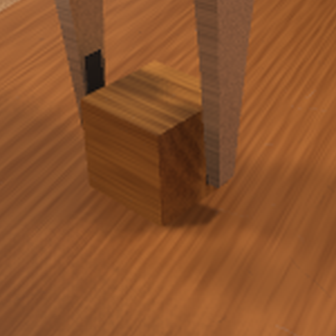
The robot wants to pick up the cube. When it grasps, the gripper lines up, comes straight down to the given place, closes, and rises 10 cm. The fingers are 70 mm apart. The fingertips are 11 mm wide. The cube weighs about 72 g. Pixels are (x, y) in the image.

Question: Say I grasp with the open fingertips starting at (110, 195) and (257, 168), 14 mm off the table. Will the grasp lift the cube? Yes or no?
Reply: No
